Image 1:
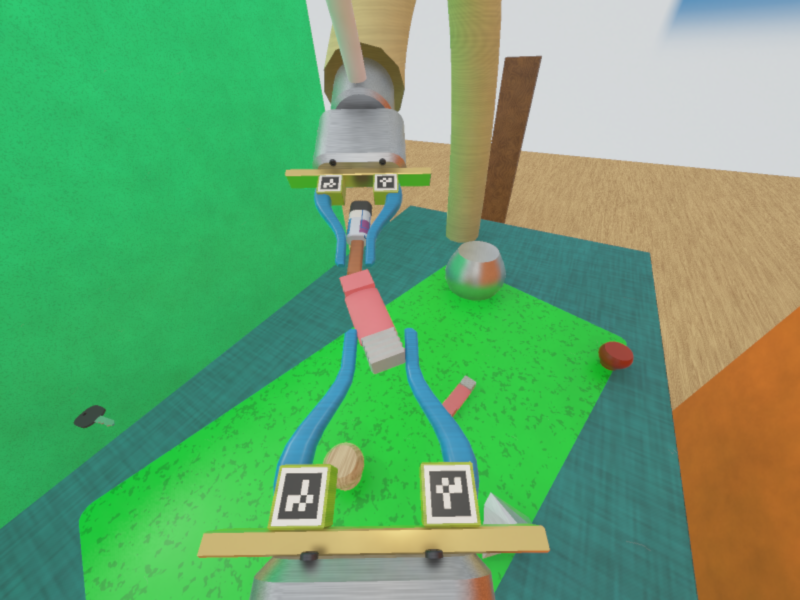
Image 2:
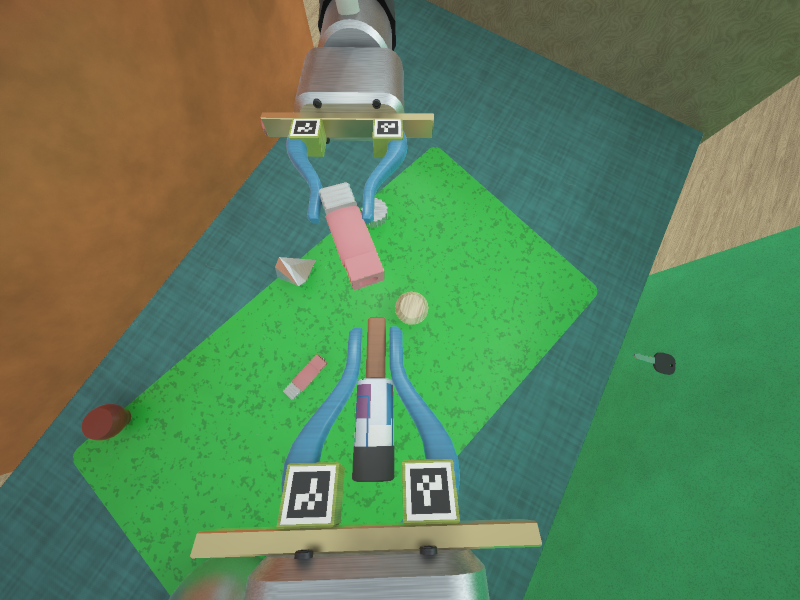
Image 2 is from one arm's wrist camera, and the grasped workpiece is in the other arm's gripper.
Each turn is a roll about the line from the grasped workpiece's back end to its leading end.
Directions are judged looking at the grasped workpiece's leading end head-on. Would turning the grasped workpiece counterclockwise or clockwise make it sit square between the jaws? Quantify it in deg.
2.3° counterclockwise
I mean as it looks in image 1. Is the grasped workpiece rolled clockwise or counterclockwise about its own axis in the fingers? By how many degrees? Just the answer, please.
2.3° counterclockwise
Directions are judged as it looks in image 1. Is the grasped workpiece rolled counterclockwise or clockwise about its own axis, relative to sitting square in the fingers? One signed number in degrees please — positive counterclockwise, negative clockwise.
2.3
